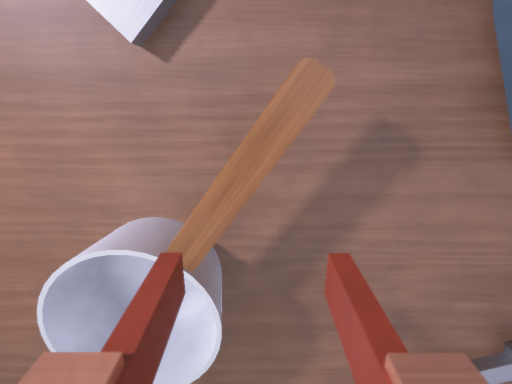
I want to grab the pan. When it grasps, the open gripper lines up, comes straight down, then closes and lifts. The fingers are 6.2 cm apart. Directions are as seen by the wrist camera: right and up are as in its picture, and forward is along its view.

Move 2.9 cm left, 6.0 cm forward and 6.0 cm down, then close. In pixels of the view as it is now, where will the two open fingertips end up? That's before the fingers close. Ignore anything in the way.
(162, 336) and (257, 336)

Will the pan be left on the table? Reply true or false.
true
